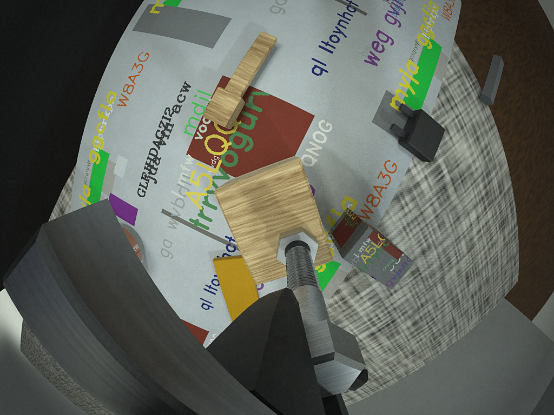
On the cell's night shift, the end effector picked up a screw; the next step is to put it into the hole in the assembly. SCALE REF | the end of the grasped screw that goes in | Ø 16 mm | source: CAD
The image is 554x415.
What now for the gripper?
It's lined up and straight, so push it straight in.

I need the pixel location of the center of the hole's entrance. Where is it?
[297, 252]

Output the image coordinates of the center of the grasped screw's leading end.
[298, 257]

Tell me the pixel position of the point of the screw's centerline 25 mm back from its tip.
[302, 279]

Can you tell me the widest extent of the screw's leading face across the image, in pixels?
24

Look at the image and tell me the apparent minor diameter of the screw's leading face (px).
21

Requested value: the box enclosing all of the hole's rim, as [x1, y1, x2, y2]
[284, 240, 310, 263]

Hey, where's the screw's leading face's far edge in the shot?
[300, 267]

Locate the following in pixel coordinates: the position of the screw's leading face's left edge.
[286, 259]

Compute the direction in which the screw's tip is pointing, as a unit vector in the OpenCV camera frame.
[0.00, -0.25, 0.97]

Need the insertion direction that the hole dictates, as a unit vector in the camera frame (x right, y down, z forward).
[0.00, -0.25, 0.97]

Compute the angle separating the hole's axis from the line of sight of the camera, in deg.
27

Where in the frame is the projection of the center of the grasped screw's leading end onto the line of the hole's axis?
[298, 257]

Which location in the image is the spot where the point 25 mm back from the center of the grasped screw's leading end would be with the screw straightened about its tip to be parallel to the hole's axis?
[302, 279]

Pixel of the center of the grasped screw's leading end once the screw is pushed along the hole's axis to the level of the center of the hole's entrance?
[297, 252]
